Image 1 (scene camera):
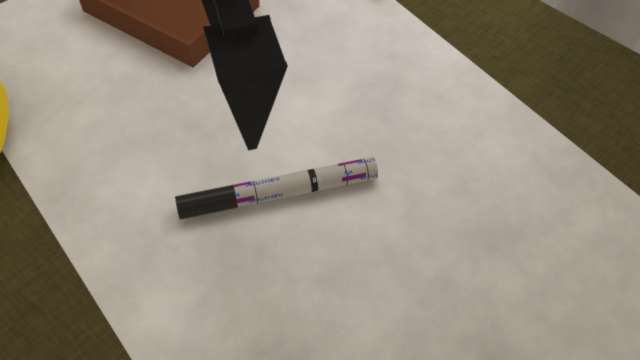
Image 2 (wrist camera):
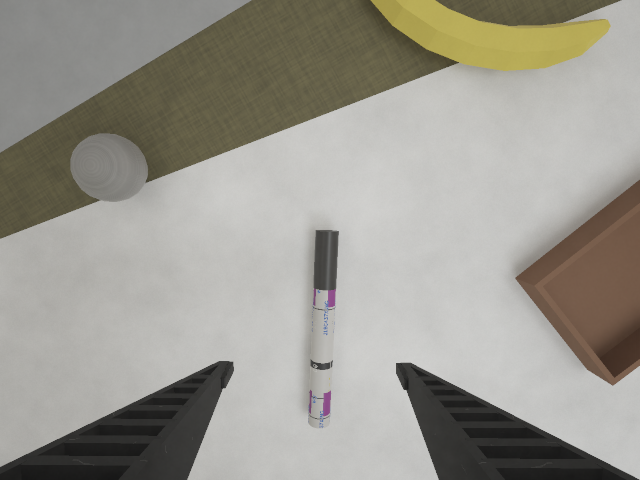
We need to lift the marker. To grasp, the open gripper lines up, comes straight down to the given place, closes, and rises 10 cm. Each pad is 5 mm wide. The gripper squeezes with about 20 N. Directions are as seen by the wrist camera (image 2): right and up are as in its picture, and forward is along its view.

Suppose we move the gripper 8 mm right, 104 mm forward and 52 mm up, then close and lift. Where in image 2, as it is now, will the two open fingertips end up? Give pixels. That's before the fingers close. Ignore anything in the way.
[279, 241] and [376, 242]

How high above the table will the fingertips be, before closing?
4 mm

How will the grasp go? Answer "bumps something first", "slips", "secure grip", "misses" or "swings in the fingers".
secure grip

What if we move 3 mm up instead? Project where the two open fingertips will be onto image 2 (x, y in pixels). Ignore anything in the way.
[234, 359] and [396, 361]

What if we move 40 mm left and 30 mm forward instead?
[168, 345] and [304, 347]
